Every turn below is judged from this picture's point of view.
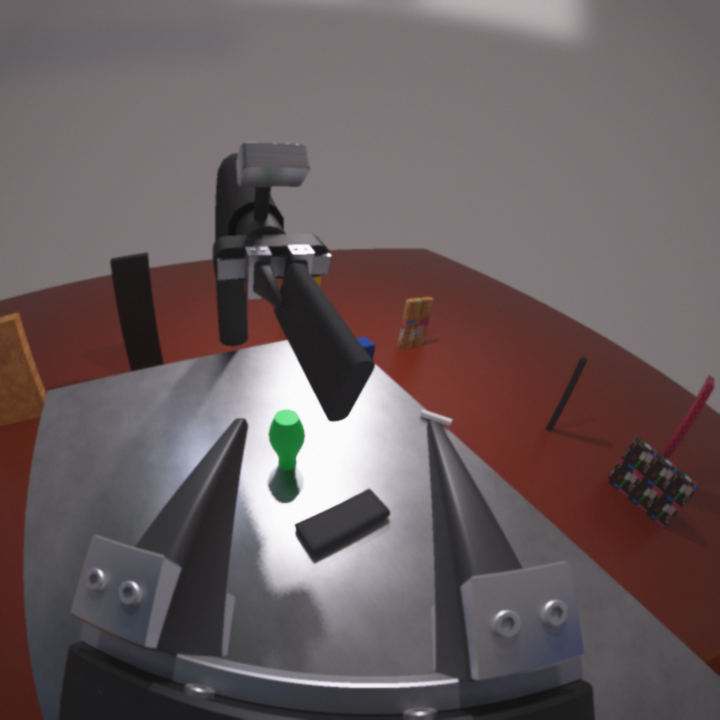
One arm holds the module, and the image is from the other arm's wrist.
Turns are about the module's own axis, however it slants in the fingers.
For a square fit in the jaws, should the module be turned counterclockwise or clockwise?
counterclockwise

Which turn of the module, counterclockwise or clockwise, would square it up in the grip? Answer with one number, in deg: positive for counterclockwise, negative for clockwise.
12
